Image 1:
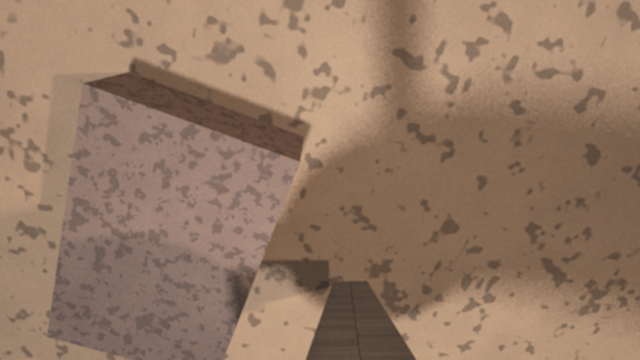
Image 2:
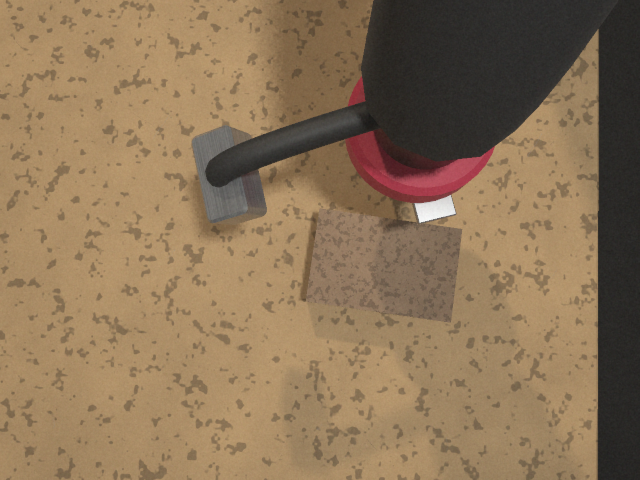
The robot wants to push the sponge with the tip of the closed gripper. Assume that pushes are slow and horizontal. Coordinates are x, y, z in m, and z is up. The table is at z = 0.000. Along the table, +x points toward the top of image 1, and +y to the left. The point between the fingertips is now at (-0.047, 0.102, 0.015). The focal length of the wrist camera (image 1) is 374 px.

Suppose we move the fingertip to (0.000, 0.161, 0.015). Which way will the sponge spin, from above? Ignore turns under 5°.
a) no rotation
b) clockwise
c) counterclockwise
c
